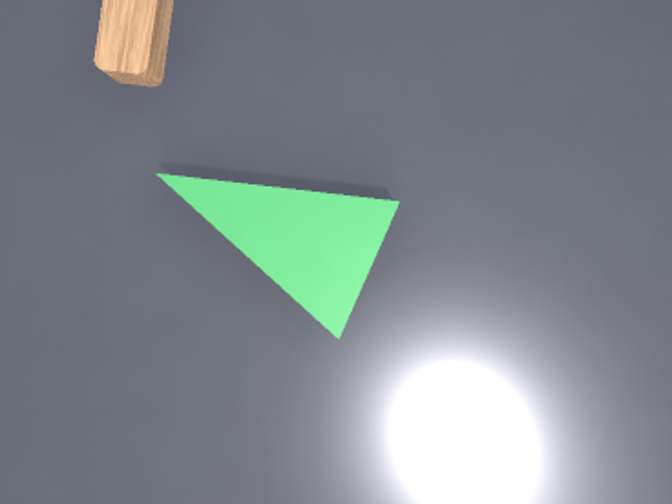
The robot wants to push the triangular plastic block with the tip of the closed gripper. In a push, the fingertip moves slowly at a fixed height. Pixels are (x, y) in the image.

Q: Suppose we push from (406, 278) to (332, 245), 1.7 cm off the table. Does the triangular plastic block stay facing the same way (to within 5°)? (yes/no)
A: yes
